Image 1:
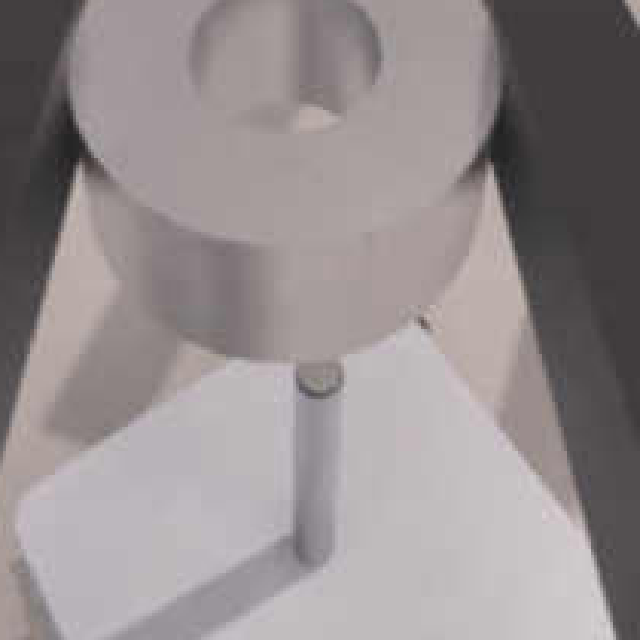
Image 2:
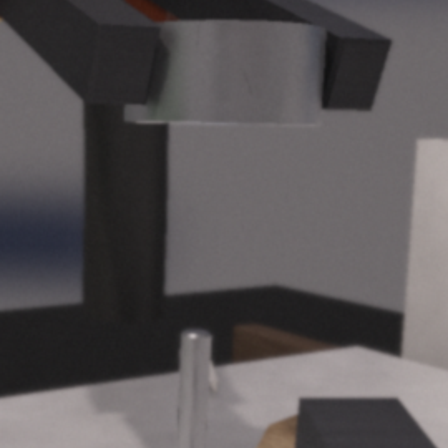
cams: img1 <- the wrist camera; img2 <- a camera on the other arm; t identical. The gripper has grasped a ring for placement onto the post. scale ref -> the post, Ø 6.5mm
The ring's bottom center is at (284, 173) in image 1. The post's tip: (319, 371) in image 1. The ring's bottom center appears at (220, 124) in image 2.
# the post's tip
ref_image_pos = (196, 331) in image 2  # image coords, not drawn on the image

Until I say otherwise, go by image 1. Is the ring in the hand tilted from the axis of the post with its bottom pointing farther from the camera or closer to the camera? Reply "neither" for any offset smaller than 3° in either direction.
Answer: neither
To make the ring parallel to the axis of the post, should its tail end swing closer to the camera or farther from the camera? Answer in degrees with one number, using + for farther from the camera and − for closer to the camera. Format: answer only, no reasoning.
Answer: 0
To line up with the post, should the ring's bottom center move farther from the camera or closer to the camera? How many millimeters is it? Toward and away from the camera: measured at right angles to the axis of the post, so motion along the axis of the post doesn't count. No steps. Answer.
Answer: 2 mm farther
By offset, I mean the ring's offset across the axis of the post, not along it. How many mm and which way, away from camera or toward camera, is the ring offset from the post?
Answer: 2 mm toward the camera.
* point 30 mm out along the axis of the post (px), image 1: (323, 240)
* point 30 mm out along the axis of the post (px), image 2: (202, 193)
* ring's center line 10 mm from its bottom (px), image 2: (222, 76)
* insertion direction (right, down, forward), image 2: [-0.02, 0.99, 0.13]
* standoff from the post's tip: 45 mm
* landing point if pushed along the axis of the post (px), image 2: (211, 329)
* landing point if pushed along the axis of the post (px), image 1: (284, 383)
